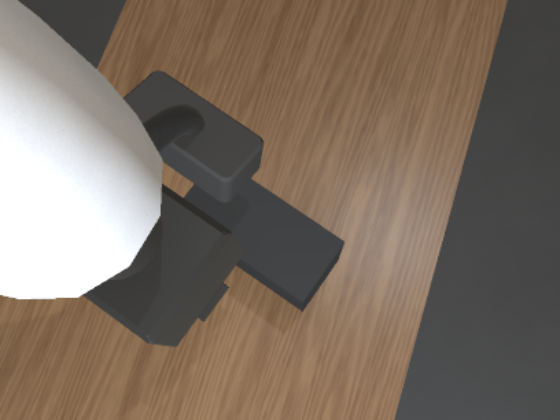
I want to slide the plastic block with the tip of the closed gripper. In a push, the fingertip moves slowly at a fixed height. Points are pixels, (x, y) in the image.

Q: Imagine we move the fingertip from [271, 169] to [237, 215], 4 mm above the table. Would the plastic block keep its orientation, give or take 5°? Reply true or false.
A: false
